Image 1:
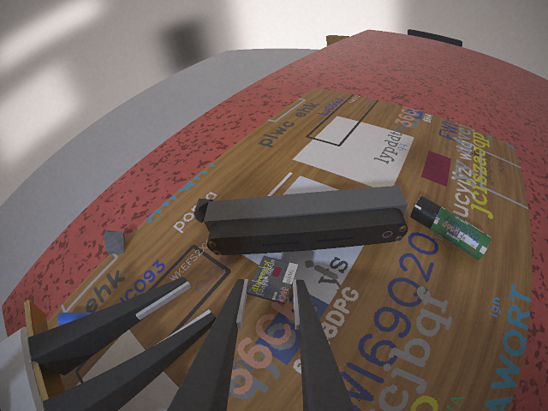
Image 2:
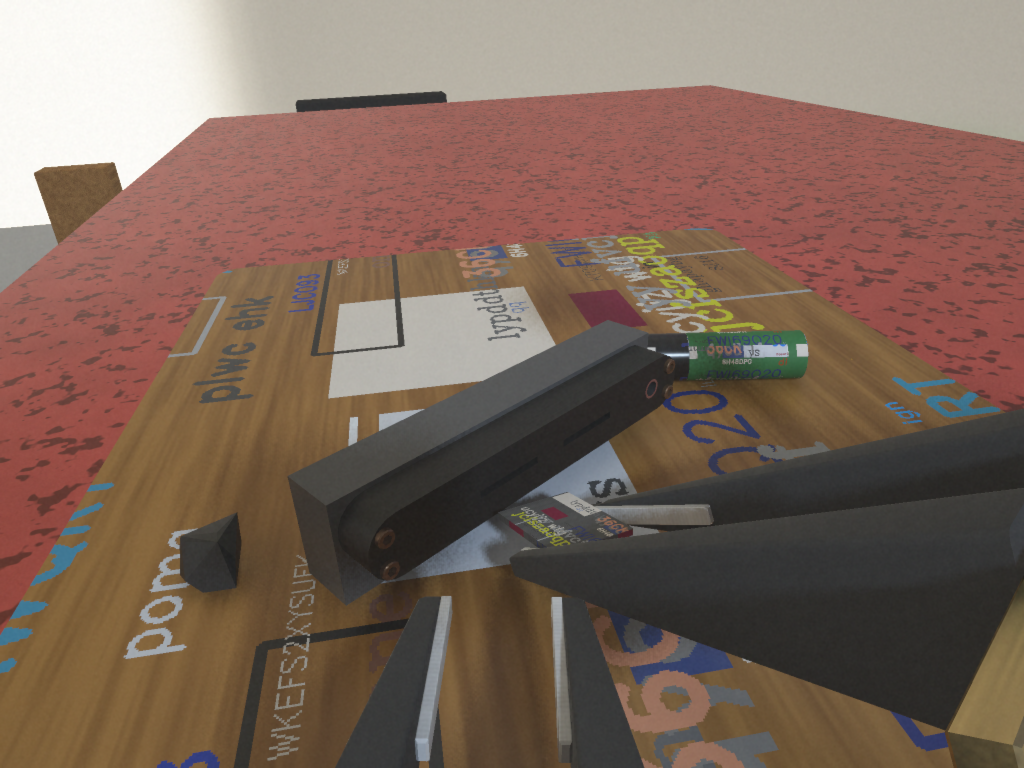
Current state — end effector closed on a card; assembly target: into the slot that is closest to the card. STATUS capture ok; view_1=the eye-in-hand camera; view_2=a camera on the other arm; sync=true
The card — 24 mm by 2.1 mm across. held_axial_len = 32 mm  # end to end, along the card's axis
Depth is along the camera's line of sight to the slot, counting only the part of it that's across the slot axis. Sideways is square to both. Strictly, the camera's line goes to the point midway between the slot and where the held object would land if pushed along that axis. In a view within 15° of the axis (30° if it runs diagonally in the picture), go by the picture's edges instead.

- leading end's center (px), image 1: (280, 260)
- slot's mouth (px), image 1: (280, 243)
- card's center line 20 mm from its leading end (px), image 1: (271, 283)
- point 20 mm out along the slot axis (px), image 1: (280, 270)
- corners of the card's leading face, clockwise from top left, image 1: (263, 255), (298, 263), (298, 265), (263, 257)
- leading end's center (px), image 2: (533, 504)
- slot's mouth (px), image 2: (510, 476)
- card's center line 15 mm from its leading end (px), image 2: (560, 522)
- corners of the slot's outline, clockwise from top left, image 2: (480, 491), (537, 456), (537, 462), (480, 498)
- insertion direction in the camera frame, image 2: [-0.71, -0.31, 0.63]
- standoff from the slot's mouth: 9.8 mm
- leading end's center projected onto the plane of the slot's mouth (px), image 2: (509, 491)
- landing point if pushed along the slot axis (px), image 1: (280, 248)
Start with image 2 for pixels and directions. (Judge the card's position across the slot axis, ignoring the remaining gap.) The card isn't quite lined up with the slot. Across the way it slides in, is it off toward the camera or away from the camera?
away
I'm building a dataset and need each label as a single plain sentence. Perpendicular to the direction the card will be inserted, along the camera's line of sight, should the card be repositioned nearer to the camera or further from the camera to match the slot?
It should be repositioned nearer to the camera.
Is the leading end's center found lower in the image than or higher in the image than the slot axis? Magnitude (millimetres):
3.9 mm lower
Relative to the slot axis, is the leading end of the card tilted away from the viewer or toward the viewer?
away
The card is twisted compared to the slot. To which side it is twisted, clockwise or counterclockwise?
Clockwise
